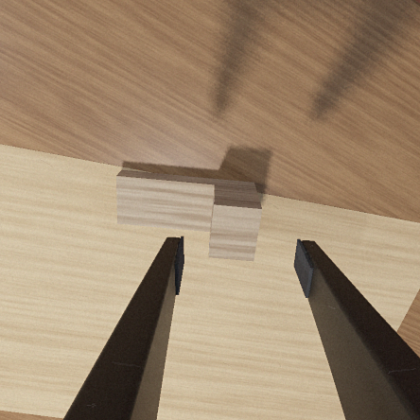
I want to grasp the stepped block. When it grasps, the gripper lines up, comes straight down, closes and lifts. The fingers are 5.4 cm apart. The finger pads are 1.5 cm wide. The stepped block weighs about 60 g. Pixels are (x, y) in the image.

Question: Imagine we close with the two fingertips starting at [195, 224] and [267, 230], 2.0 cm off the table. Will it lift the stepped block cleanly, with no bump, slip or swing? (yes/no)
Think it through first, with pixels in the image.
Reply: Way in: clear.
The fingers overlap it by 3.1 cm from their tips.
Width at the pads: 3.0 cm
Once gripped, the pads press on it head-on.
Weight: about 60 g
Center of mass: [205, 210], 2.2 cm horizontally from the middle of where it's gripped
The pads can hold that.
Answer: yes
